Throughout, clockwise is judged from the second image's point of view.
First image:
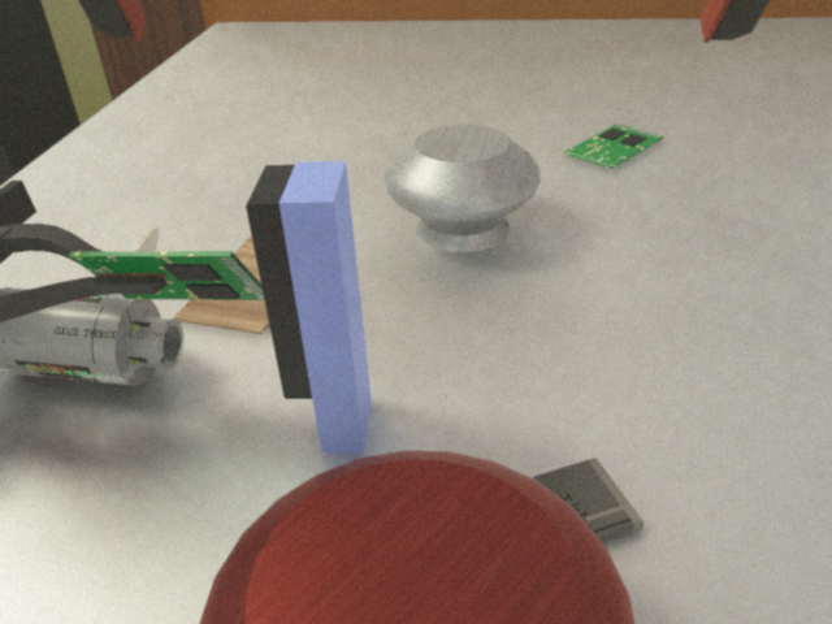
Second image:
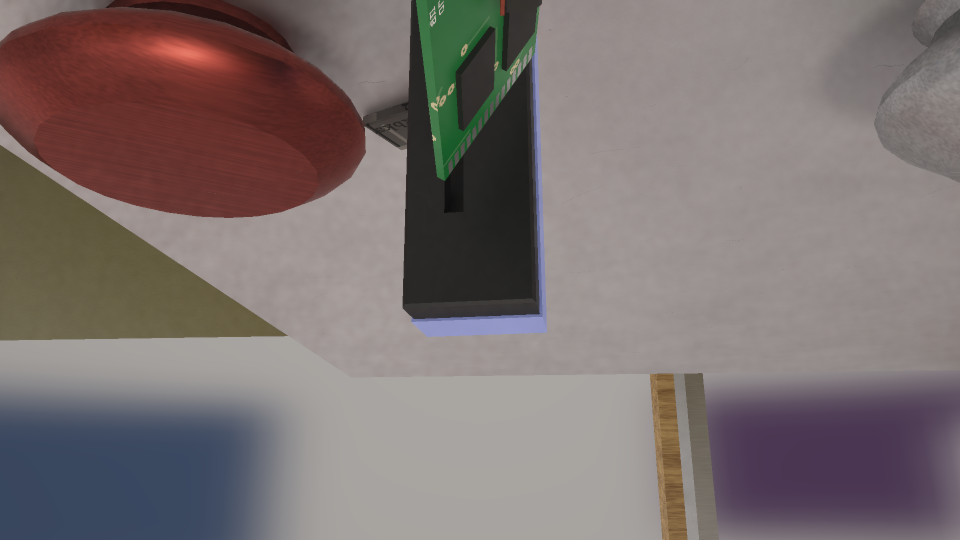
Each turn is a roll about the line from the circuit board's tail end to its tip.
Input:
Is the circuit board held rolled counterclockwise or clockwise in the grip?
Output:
Clockwise
